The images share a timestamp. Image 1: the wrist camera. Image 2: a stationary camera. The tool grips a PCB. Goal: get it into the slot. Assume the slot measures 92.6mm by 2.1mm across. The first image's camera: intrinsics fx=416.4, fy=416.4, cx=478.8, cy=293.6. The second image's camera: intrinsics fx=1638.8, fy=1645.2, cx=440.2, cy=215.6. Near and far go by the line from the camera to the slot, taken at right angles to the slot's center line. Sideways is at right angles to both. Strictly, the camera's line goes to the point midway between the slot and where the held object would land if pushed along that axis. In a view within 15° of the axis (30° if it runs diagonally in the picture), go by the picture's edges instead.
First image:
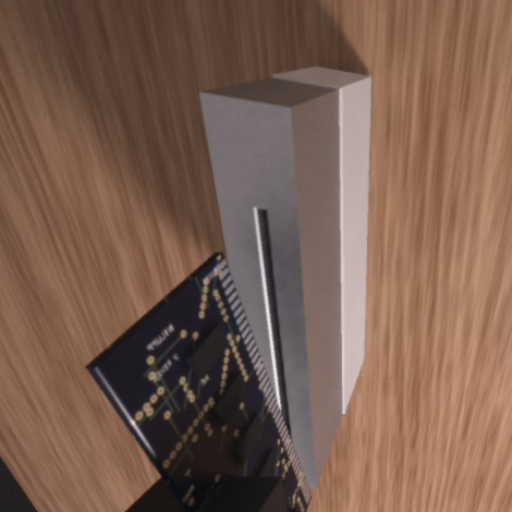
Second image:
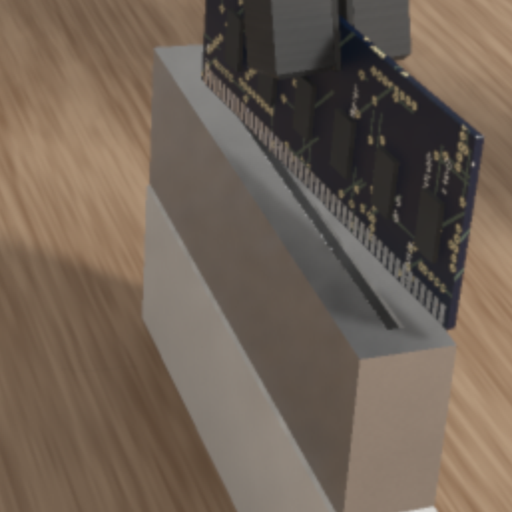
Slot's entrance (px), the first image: (279, 369)
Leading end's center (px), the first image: (274, 400)
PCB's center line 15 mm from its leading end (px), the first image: (249, 447)
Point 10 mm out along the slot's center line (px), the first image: (263, 396)
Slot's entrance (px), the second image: (299, 193)
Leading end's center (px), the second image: (314, 191)
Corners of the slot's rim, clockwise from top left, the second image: (221, 91), (231, 90), (396, 320), (384, 322)
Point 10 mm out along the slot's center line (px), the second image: (303, 144)
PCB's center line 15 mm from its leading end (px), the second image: (321, 117)
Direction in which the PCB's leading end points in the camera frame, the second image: [-0.12, 0.85, 0.51]
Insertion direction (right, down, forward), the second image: [-0.11, 0.87, 0.48]
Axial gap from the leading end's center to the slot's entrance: 4.4 mm
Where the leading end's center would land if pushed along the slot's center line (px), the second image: (312, 213)
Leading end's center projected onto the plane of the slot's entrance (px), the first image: (281, 389)

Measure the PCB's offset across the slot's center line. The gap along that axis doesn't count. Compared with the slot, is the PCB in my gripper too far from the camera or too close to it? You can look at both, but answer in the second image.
It's too close to the camera.

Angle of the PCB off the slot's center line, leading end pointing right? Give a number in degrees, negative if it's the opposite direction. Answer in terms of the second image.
0

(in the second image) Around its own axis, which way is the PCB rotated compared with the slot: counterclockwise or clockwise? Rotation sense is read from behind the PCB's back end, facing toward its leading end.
Counterclockwise

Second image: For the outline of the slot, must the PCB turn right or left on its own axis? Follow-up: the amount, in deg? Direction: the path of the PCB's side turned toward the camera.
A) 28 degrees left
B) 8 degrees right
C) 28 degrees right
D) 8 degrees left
D

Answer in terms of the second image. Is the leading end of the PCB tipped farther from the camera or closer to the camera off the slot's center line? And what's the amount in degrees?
2 degrees farther

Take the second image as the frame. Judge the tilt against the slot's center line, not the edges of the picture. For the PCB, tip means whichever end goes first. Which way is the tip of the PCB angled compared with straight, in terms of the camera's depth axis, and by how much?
Away from the camera, 2°
